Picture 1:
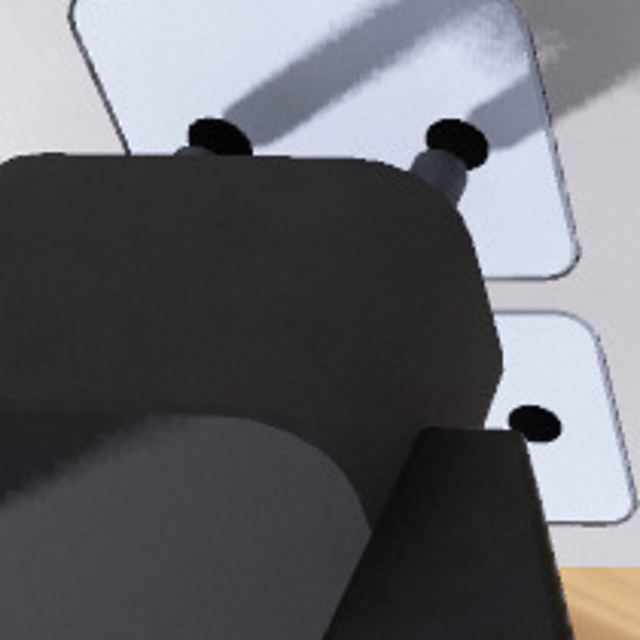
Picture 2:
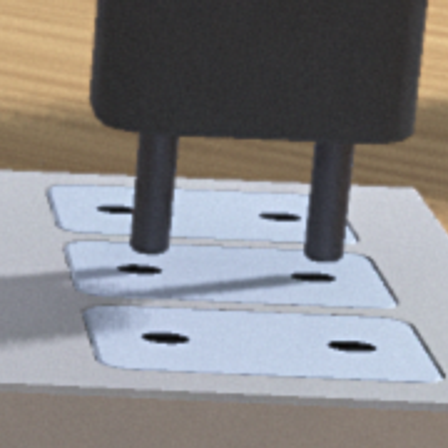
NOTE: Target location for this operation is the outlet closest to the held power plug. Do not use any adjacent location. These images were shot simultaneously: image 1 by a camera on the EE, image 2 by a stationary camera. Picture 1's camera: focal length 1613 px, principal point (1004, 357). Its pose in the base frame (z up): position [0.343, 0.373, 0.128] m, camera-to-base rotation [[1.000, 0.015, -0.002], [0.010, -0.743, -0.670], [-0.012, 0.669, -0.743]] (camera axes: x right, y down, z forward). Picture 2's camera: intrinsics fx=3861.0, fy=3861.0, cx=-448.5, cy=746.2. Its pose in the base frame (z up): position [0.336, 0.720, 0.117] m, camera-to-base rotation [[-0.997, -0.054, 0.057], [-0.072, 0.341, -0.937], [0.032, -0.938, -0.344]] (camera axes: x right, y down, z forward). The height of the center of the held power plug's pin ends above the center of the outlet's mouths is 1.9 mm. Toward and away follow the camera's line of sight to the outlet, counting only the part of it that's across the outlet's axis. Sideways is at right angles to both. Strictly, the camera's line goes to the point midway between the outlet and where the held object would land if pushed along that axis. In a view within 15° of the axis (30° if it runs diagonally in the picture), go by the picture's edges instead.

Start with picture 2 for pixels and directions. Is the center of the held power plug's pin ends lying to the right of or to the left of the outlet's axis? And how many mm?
0.8 mm right

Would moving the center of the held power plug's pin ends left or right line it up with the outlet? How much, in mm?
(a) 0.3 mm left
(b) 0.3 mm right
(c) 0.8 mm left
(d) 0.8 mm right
c
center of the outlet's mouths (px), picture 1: (338, 144)
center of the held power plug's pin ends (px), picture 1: (322, 166)
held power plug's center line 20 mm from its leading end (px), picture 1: (229, 332)
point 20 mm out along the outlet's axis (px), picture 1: (248, 306)
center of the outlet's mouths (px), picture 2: (226, 273)
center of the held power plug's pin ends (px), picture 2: (235, 255)
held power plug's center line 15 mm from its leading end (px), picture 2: (248, 119)
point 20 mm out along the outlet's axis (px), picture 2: (243, 92)
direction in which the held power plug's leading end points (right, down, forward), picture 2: [-0.03, 0.94, 0.34]
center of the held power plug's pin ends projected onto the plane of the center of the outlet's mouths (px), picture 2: (234, 272)
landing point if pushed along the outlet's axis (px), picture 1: (329, 153)

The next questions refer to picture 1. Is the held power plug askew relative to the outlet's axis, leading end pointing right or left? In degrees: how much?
0°
